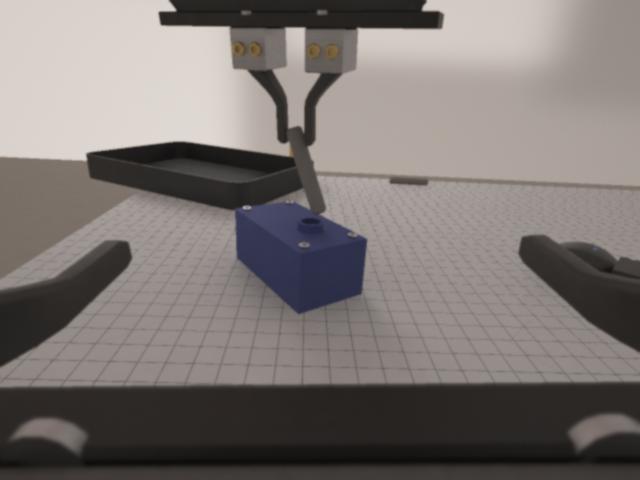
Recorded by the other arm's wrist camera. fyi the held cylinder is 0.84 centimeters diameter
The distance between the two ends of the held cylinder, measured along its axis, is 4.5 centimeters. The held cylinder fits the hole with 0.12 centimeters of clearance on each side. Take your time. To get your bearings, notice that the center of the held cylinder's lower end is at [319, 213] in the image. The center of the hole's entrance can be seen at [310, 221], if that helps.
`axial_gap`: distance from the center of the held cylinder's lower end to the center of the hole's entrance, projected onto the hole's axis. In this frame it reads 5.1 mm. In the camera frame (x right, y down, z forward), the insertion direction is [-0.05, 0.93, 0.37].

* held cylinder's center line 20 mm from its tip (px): [308, 176]
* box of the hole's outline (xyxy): [300, 217, 321, 224]
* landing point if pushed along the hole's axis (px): [319, 222]
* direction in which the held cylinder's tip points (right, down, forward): [0.29, 0.93, 0.23]
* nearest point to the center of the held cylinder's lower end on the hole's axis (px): [311, 212]
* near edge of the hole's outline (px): [310, 224]
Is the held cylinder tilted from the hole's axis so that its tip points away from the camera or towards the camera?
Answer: towards
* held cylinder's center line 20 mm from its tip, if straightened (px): [321, 175]
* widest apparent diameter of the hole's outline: 20 px
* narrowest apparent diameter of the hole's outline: 7 px
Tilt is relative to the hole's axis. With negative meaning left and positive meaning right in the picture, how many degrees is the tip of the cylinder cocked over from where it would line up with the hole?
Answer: 19.9°
